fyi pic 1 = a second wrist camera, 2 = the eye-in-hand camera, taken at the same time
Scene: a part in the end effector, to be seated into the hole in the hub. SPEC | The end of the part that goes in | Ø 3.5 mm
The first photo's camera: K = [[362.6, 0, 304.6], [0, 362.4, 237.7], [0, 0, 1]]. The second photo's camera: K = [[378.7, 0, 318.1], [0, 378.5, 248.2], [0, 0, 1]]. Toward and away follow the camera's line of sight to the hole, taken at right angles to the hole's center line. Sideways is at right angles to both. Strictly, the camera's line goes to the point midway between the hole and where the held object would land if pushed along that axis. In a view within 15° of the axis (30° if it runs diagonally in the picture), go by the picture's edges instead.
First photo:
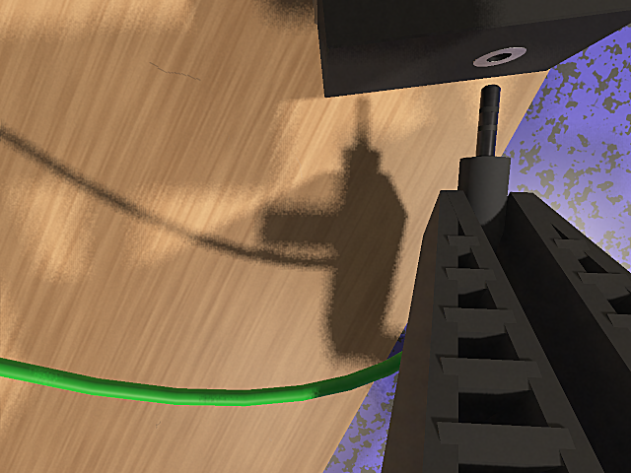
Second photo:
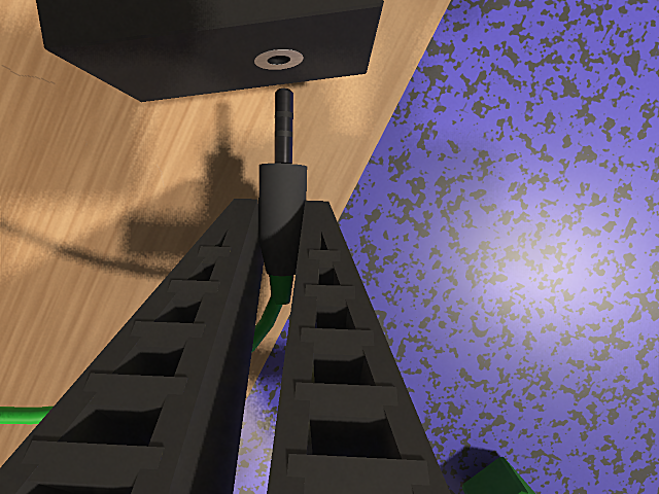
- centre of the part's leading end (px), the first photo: [491, 86]
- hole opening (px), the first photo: [498, 57]
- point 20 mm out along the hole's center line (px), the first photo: [504, 166]
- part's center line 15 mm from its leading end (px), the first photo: [484, 163]
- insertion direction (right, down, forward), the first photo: [-0.11, -0.99, -0.10]
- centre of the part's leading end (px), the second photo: [284, 90]
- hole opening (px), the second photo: [278, 59]
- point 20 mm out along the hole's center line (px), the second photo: [291, 173]
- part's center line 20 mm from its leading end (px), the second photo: [282, 197]
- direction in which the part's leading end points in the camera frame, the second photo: [0.03, -0.99, -0.12]
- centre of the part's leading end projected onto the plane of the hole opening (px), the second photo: [281, 67]
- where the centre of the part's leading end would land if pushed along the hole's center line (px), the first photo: [489, 64]

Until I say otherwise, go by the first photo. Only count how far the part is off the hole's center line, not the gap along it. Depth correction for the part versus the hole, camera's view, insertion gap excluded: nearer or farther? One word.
nearer

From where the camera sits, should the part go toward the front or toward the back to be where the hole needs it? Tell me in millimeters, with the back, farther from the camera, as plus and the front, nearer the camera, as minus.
-3.3 mm

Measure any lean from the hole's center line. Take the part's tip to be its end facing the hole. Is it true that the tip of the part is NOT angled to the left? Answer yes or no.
yes

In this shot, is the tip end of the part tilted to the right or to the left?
It's tilted to the right.
